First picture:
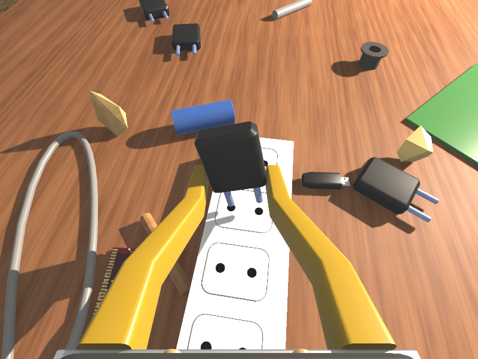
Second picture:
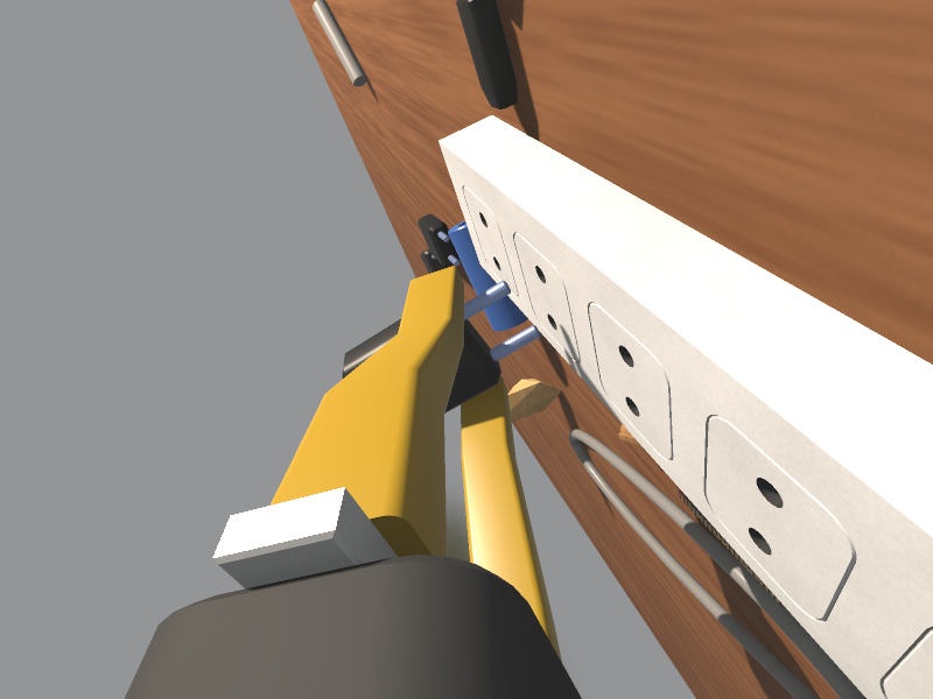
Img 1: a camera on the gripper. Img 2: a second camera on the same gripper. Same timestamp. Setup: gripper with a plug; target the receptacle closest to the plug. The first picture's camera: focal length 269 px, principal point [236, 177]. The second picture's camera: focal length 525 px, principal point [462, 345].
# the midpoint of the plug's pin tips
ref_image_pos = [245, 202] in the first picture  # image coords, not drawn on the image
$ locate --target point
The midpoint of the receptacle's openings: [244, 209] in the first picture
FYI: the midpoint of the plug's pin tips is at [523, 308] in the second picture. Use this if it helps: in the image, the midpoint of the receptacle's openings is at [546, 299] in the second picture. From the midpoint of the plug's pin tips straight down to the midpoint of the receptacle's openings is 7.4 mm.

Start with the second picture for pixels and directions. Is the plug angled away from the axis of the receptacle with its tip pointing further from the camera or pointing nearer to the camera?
nearer
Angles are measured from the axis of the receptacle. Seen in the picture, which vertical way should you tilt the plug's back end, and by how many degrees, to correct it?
Up, 3°
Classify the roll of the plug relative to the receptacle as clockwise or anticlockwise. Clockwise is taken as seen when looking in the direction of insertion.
anticlockwise
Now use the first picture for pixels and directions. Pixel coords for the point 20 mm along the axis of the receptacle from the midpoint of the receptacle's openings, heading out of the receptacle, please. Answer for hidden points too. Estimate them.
[245, 194]
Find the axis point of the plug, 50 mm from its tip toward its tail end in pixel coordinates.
[227, 140]
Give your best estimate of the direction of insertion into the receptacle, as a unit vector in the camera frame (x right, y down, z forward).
[0.00, 0.56, 0.83]
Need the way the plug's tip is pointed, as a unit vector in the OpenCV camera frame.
[0.21, 0.73, 0.65]
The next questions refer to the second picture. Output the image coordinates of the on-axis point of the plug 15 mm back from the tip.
[481, 333]
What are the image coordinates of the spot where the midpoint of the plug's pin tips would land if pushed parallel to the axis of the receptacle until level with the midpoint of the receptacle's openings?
[545, 297]
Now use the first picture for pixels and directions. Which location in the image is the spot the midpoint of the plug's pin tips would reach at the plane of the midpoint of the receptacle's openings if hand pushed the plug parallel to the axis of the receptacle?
[245, 208]
